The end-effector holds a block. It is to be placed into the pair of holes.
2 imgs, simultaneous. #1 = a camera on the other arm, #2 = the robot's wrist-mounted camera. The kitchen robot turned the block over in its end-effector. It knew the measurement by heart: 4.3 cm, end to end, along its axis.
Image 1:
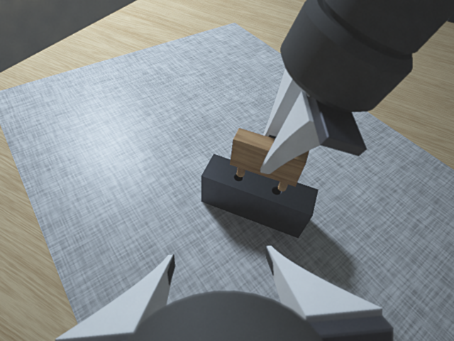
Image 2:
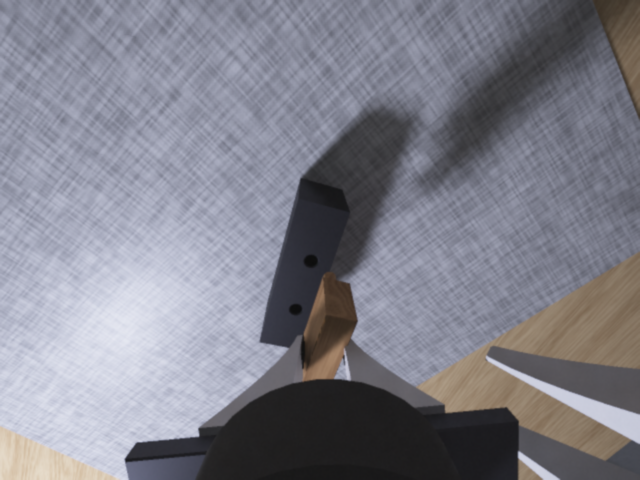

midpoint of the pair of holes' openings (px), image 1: [257, 183]
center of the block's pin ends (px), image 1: [260, 181]
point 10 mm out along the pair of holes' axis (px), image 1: [259, 177]
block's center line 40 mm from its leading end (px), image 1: [270, 147]
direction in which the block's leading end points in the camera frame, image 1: [-0.06, 0.61, 0.79]
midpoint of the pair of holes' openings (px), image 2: [303, 286]
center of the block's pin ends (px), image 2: [320, 303]
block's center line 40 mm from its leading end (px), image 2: [323, 360]
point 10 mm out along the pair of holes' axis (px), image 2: [303, 296]
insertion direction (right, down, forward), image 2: [-0.05, -0.43, 0.90]
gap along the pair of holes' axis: 16.8 mm
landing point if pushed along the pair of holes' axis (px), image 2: [319, 285]
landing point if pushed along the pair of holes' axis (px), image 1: [257, 192]
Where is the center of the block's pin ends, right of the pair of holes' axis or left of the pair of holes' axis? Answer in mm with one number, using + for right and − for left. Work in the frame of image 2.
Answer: 9.2
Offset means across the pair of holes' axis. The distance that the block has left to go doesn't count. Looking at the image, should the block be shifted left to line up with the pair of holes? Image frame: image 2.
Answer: Yes
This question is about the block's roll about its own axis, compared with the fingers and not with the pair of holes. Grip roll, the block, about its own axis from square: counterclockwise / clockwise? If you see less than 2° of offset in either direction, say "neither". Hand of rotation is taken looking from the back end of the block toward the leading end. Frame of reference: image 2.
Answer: clockwise
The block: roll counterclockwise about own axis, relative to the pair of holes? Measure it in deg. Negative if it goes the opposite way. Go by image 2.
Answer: 0
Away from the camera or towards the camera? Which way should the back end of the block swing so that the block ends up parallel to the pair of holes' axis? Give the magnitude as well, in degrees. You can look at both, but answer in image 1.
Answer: 0°
